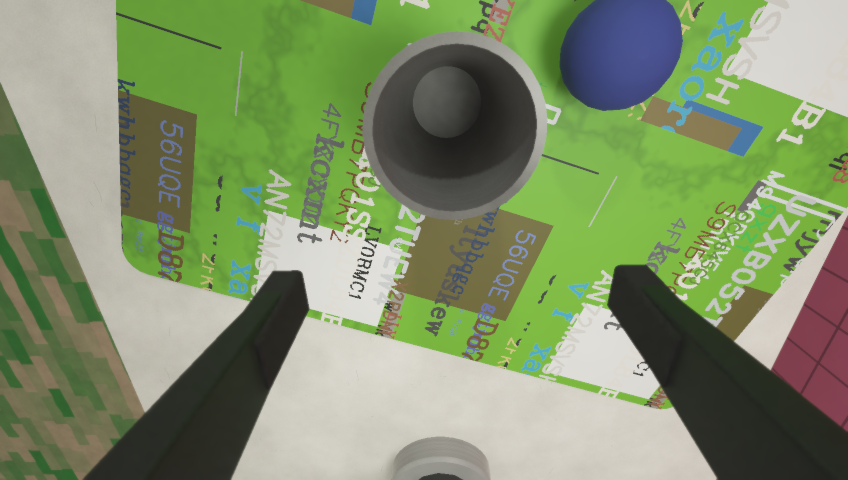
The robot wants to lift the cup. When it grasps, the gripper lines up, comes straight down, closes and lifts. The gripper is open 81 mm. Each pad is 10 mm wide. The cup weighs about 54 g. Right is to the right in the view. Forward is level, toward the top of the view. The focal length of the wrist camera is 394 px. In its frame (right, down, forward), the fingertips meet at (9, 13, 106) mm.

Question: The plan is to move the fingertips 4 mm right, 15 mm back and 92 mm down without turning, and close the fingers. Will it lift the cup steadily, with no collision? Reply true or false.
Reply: false

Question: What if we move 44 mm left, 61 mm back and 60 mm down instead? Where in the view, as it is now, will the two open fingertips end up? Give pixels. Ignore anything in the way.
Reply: (269, 327) and (438, 325)

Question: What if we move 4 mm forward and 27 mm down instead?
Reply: (329, 235) and (578, 230)

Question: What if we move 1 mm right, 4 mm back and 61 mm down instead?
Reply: (353, 218) and (549, 214)

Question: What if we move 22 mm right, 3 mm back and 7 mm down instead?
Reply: (389, 285) and (675, 281)
